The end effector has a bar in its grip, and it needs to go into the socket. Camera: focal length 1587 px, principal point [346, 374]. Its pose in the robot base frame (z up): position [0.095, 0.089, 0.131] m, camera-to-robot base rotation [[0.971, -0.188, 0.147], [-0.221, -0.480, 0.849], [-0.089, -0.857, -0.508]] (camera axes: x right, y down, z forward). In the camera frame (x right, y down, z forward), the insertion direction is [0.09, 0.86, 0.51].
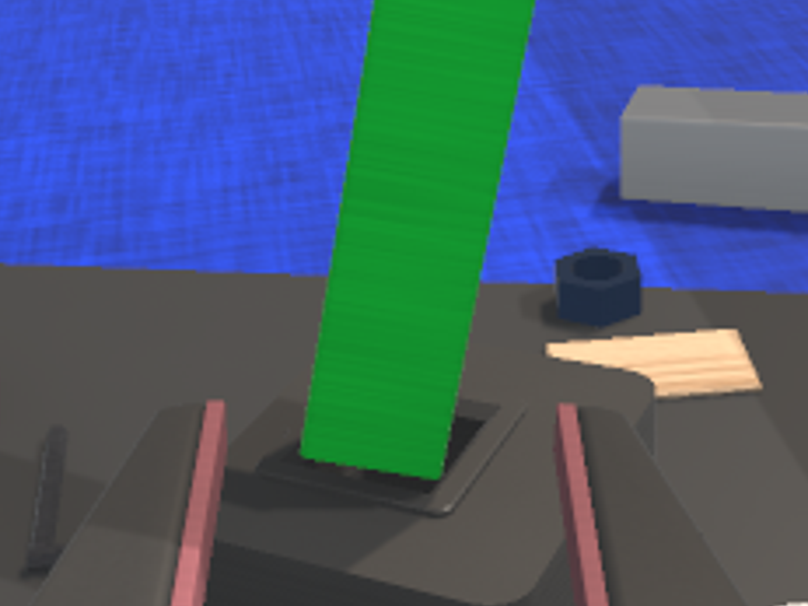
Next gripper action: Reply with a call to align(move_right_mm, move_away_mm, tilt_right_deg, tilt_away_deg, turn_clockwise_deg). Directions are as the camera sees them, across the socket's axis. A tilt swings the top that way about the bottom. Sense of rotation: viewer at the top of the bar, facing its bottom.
align(3.2, 7.8, -14, -9, 24)
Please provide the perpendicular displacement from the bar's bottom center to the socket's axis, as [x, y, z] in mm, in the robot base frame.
[4.6, 7.0, 0.0]
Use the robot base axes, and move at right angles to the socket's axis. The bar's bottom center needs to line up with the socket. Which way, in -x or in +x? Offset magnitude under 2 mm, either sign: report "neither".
+x
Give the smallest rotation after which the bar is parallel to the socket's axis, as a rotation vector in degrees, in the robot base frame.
[6, -16, 0]
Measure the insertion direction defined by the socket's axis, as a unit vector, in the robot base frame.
[0.00, 0.00, -1.00]
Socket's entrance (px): [393, 433]
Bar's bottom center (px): [372, 440]
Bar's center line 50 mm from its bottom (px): [433, 99]
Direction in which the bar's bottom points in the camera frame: [-0.16, 0.92, 0.35]
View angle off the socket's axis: 57°
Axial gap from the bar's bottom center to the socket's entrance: 4.1 mm
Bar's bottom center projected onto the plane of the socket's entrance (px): [374, 464]
